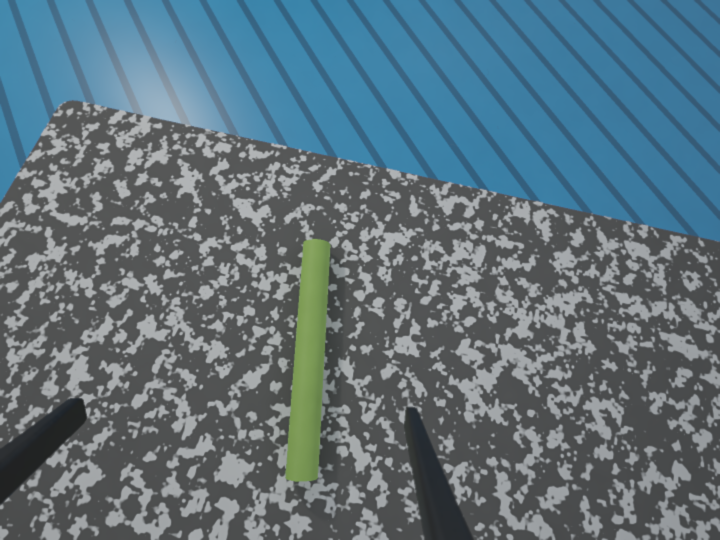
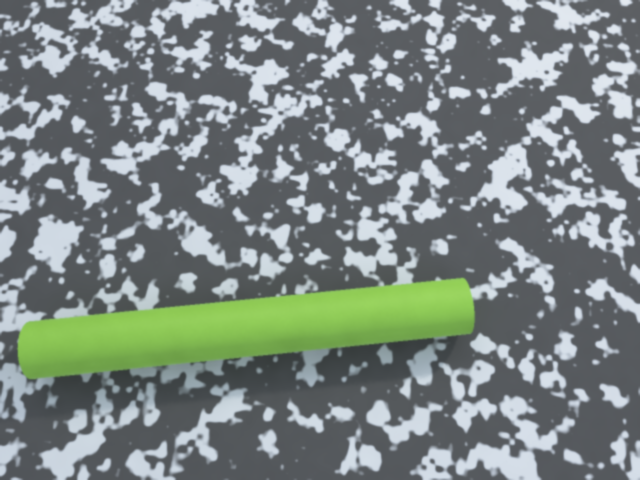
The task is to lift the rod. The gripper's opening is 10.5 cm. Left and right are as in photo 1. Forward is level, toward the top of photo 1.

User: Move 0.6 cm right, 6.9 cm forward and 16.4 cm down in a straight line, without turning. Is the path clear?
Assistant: No
